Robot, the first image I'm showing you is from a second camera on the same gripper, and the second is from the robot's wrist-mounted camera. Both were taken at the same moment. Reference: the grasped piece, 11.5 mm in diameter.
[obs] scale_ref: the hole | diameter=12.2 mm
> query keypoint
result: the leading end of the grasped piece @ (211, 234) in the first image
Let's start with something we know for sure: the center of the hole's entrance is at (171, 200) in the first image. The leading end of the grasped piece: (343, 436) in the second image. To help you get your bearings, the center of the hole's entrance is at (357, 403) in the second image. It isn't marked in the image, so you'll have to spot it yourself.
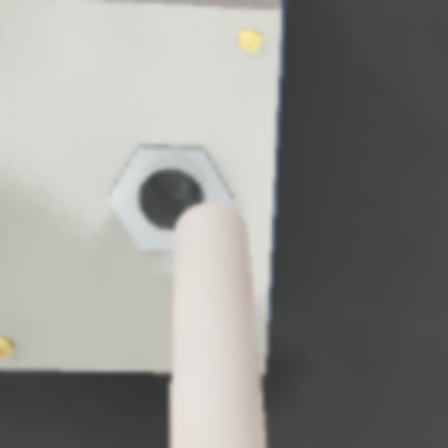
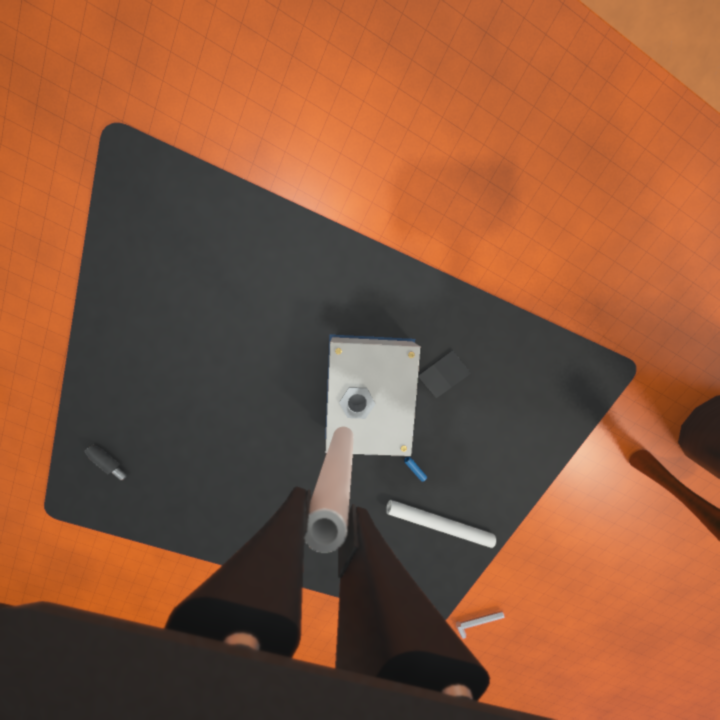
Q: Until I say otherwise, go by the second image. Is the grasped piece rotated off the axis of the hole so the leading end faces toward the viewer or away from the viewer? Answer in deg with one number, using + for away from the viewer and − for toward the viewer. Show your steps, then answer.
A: Leading end at (343, 436)
50 mm back along its center line: (337, 465)
If it were straight, that would be at (341, 484)
The difference has a component of 17.8 px toward the viewer
At about 2.27 px/mm, that's 17.8 / 2.27 = 7.8 mm
Its back end leans asin(7.8 / 50) = 9° that way, so its leading end points away from the viewer
Final answer: 9
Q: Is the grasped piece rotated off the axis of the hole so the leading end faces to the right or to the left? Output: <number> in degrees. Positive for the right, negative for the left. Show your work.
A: Leading end at (343, 436)
50 mm back along its center line: (337, 465)
If it were straight, that would be at (341, 484)
The difference has a component of 3.6 px to the left
At about 2.45 px/mm, that's 3.6 / 2.45 = 1.5 mm
Its back end leans asin(1.5 / 50) = 2° that way, so its leading end points to the right
Final answer: 2
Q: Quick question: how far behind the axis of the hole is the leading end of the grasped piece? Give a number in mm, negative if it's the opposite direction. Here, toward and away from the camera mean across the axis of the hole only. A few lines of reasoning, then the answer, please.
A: The second image: leading end at (343, 436), hole at (357, 403)
The first image: leading end at (211, 234), hole at (171, 200)
Let g be the gap along the axis, d the offset away from the second image's camera, and s the offset to the right in the second image
s ≈ -8.8 mm
In the second image it looks 17.5 mm out along the axis: 0.29 g + 0.95 d + 0.06 s = 17.5
In the first image it looks 4.2 mm out along the axis: 0.37 g - 0.91 d + 0.19 s = 4.2
Solving: g = 35.7 mm, d = 8.1 mm
Final answer: 8.1
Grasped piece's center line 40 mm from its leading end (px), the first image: (217, 401)
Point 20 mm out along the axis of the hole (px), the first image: (164, 243)
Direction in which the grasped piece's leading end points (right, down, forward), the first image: [-0.12, -0.57, 0.81]
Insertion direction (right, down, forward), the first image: [-0.09, -0.44, 0.89]
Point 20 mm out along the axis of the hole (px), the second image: (358, 413)
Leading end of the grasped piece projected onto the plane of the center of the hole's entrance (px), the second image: (344, 415)
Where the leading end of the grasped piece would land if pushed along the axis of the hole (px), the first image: (215, 158)
